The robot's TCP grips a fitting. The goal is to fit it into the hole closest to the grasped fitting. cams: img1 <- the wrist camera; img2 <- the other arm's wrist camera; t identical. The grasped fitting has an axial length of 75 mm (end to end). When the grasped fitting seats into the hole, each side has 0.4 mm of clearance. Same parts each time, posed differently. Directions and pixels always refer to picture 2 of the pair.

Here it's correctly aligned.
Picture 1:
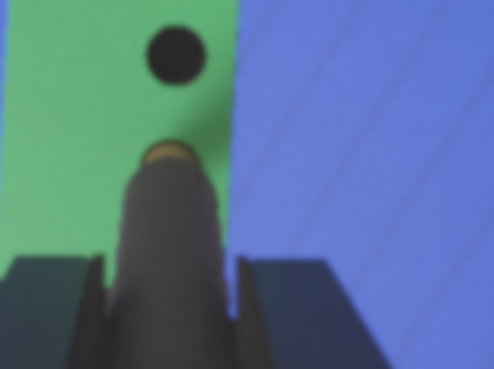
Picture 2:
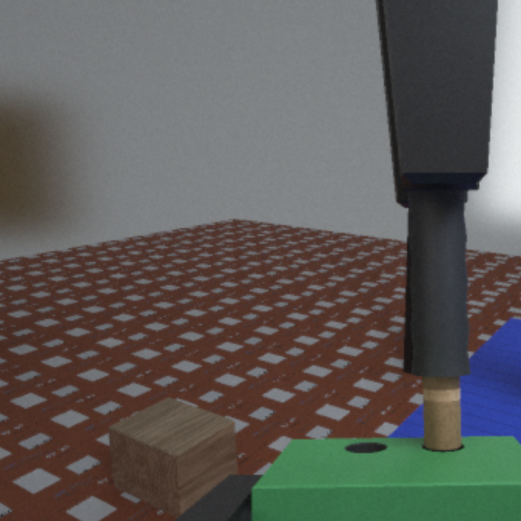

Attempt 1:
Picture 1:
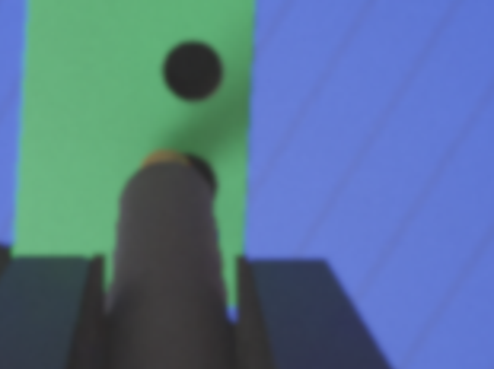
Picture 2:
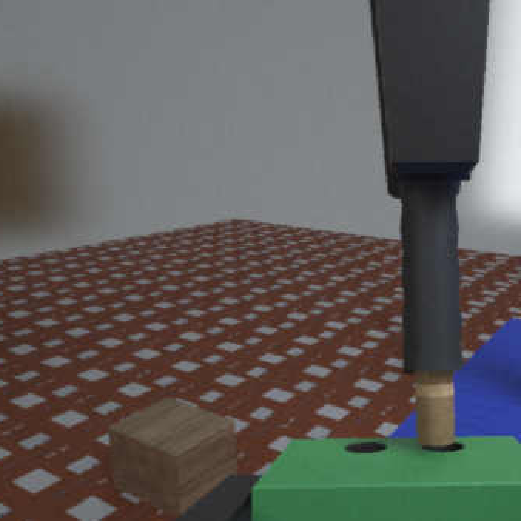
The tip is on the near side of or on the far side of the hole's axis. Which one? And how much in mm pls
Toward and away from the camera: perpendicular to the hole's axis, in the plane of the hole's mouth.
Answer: 3 mm to the near side
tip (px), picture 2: [436, 442]
